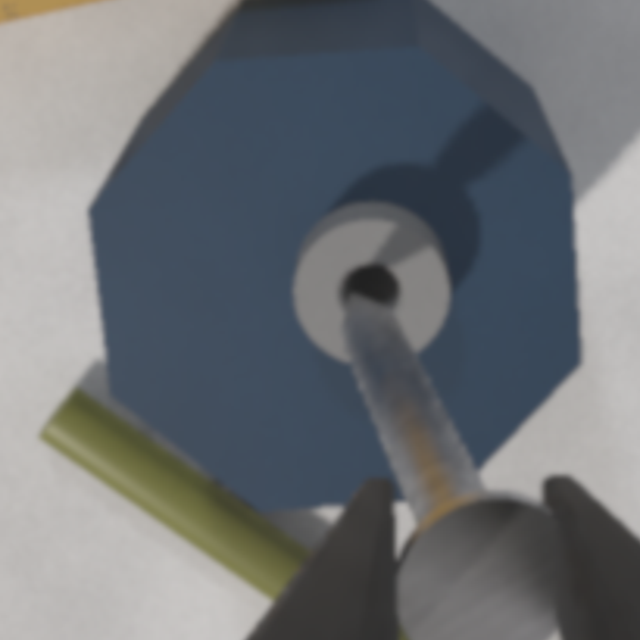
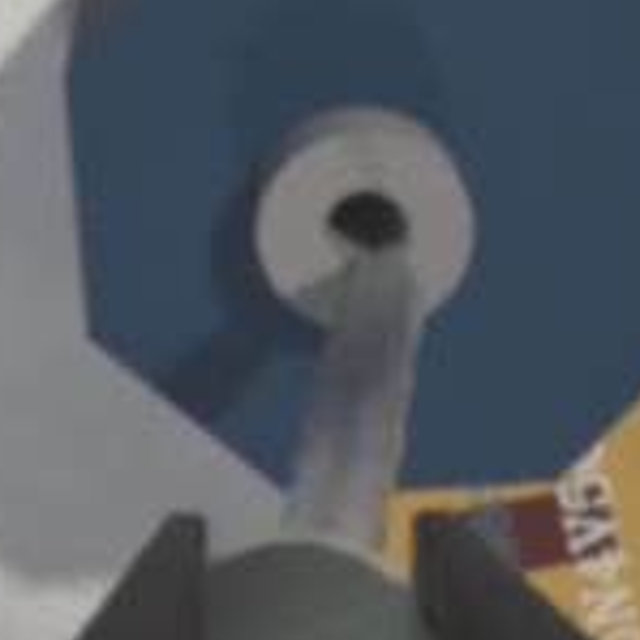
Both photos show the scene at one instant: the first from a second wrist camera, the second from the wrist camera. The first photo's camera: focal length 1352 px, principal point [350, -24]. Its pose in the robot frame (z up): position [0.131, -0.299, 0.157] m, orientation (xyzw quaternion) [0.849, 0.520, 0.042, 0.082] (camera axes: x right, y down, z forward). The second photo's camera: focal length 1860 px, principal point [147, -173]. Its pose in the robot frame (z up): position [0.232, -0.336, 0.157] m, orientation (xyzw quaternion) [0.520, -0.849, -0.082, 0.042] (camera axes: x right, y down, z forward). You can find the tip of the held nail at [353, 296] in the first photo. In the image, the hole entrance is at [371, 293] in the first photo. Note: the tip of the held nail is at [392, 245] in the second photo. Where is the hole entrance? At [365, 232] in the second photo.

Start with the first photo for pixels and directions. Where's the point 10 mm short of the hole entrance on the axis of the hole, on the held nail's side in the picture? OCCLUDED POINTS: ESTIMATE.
[371, 339]
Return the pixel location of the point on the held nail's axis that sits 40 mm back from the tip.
[462, 529]
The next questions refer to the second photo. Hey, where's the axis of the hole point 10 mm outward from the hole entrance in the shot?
[380, 293]
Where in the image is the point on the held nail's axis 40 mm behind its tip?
[323, 578]
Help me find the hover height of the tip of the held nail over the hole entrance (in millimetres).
1.5 mm
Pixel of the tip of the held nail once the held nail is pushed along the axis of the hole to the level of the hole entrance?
[390, 237]
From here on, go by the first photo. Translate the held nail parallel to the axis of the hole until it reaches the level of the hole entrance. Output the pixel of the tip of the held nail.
[353, 290]
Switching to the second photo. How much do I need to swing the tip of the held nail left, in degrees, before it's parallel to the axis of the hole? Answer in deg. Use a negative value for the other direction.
11
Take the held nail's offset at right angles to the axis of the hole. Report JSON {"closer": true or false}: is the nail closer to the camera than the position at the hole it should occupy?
{"closer": false}
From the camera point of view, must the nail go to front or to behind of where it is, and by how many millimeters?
To front, 0.8 mm
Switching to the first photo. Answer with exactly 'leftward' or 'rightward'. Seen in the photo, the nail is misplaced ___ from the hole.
leftward
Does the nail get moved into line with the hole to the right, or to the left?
right
